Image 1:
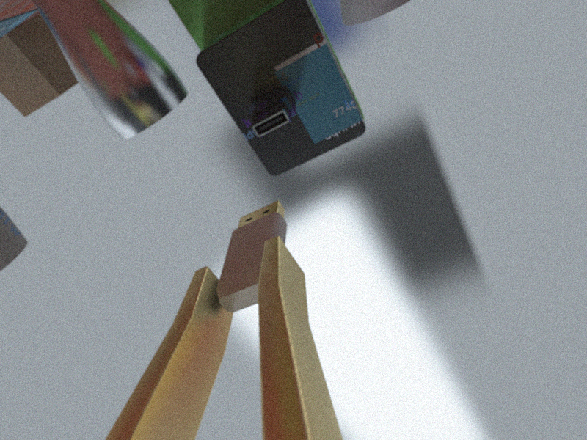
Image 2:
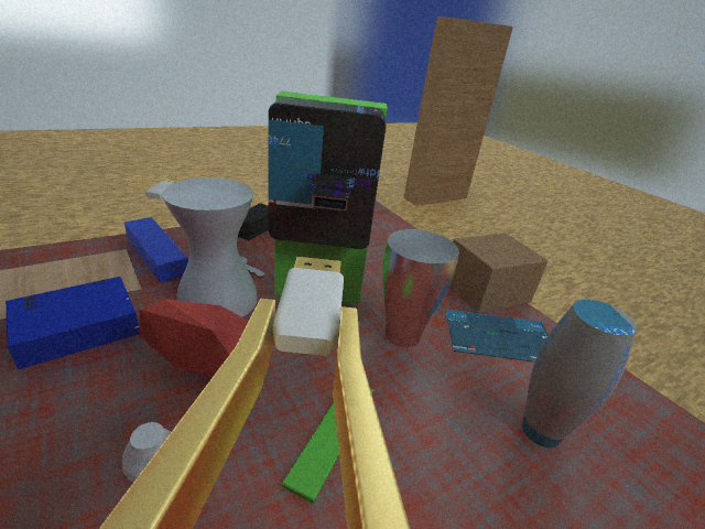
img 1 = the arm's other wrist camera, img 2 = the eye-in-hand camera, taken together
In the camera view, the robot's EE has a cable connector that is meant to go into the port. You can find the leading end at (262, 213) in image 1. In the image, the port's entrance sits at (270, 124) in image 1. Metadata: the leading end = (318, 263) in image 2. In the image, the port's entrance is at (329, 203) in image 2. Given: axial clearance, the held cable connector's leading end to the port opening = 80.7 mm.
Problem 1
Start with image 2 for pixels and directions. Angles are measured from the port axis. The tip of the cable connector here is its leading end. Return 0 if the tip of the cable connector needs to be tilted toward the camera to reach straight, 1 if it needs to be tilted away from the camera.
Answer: 1
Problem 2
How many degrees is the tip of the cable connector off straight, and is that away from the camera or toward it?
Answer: 2°, toward the camera
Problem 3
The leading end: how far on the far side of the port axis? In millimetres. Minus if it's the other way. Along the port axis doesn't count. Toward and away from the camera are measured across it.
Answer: -5.3
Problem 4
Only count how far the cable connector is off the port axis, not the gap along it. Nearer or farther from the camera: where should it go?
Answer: farther
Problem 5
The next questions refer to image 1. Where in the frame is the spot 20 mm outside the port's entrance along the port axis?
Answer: (269, 139)
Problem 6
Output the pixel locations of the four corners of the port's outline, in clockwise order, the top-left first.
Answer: (253, 127), (283, 111), (288, 120), (259, 135)
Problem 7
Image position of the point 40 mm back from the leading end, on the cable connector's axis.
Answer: (250, 278)
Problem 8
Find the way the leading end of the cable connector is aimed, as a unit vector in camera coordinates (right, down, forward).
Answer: [0.04, -0.56, 0.83]
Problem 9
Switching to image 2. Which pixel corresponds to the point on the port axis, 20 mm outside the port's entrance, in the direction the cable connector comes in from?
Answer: (326, 216)
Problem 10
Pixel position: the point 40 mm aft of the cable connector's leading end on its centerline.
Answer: (306, 326)
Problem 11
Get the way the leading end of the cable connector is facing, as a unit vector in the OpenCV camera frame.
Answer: [0.04, -0.56, 0.83]
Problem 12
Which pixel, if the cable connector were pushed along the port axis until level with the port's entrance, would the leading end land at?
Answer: (334, 195)
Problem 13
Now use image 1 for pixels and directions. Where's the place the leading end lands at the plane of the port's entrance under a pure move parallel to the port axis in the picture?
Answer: (271, 133)
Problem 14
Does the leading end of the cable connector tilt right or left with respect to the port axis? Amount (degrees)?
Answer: right, 2°
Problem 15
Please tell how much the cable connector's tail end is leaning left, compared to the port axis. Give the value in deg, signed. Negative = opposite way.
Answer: 2
